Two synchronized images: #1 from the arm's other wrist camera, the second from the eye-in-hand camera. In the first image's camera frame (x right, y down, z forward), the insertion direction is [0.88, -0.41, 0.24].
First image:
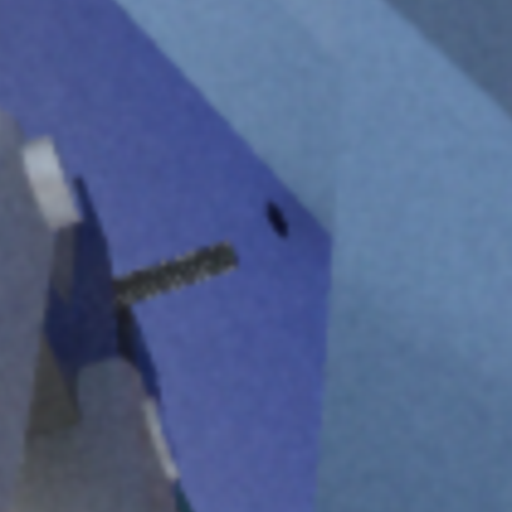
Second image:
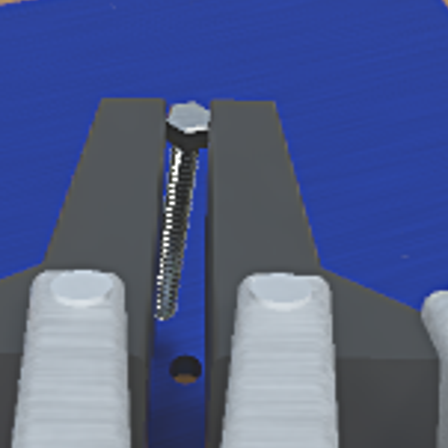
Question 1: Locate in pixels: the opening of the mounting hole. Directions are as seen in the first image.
[276, 219]
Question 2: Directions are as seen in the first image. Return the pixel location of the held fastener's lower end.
[233, 253]
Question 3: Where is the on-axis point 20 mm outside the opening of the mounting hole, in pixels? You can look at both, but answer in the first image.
[60, 326]
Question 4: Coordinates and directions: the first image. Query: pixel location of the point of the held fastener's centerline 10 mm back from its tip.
[122, 291]
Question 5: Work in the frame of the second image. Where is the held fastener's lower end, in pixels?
[162, 311]
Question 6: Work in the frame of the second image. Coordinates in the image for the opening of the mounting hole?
[185, 369]
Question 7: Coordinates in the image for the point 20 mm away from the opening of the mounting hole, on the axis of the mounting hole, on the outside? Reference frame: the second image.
[191, 225]
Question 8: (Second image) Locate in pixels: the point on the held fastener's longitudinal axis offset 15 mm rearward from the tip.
[179, 193]
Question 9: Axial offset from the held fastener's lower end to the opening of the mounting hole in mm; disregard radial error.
2.7 mm
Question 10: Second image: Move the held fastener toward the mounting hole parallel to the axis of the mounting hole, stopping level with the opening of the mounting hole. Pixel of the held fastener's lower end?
[161, 329]
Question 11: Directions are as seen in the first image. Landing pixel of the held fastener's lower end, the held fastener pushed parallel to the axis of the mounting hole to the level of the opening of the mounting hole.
[259, 240]
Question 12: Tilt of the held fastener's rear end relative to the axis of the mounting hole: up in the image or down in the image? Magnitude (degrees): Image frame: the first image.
7 degrees up
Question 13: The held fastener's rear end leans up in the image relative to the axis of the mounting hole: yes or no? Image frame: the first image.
yes
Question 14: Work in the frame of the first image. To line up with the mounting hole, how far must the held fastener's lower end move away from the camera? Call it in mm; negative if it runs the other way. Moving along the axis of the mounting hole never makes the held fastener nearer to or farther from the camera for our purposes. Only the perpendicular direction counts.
-5.7
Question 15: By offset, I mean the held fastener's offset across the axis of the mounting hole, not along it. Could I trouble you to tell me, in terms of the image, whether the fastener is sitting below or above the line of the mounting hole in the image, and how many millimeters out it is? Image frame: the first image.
Below, 0.9 mm
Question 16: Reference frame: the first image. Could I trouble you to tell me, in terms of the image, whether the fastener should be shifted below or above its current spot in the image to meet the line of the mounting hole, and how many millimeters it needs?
Above, 0.9 mm
